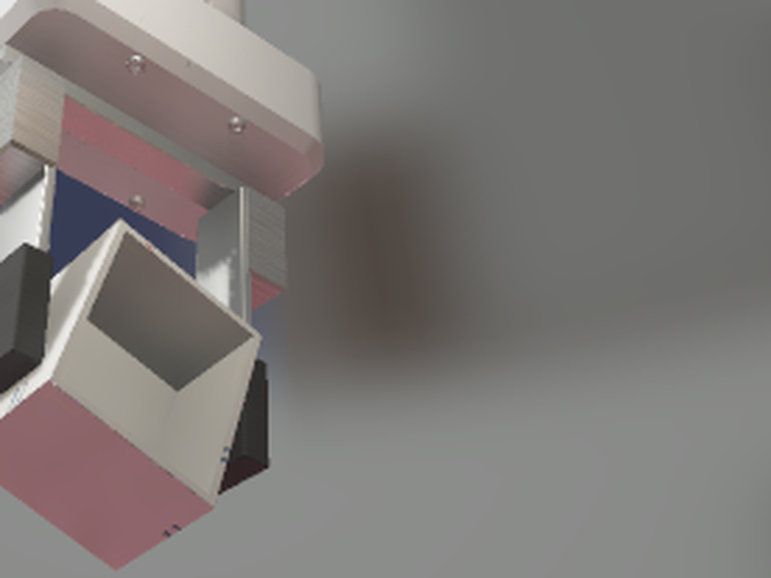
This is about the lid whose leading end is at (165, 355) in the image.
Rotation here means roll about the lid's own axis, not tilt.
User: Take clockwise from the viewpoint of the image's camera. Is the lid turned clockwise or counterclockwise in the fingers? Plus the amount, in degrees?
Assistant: 18.1° clockwise
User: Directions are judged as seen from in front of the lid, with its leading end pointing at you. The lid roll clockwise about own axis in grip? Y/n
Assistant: yes
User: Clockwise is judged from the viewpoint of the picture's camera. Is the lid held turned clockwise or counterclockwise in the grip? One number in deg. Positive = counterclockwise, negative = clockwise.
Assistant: -18.1
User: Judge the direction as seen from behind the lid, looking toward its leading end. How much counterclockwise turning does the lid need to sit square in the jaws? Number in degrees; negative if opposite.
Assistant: -18.1
